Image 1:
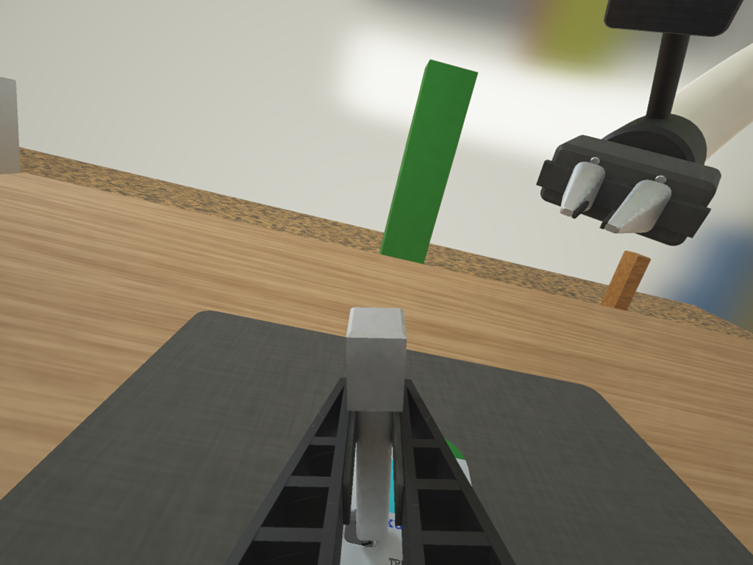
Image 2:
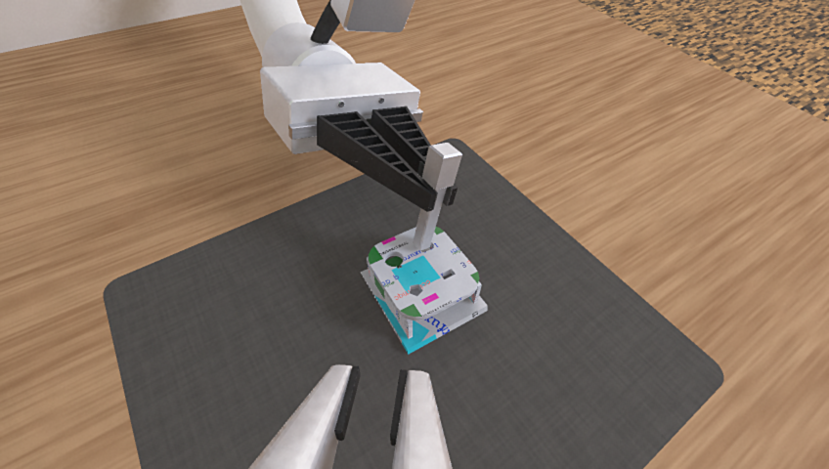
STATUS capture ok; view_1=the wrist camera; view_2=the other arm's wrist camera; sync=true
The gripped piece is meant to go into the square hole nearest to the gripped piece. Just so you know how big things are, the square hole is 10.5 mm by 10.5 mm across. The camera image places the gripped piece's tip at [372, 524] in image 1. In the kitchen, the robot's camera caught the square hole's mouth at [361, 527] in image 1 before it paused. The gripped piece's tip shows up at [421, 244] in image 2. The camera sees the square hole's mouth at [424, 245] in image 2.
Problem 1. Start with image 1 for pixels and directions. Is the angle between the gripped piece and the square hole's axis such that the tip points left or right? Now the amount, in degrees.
Right, 11.4°
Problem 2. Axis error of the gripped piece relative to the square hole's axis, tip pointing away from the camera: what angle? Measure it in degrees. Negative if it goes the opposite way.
4.0
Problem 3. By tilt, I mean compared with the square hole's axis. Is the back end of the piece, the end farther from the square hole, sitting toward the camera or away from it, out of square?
Toward the camera
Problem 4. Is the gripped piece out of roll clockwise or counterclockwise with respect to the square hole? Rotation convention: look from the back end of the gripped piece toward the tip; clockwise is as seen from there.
Counterclockwise
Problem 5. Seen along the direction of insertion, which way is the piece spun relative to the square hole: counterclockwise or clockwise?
It's spun counterclockwise.
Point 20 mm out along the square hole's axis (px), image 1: [375, 485]
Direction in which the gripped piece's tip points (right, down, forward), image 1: [-0.02, 0.92, 0.38]
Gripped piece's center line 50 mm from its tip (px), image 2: [436, 186]
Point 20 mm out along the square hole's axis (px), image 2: [425, 226]
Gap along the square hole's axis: 2.5 mm
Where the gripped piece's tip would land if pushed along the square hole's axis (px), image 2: [421, 246]
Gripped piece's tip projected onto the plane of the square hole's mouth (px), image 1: [370, 529]
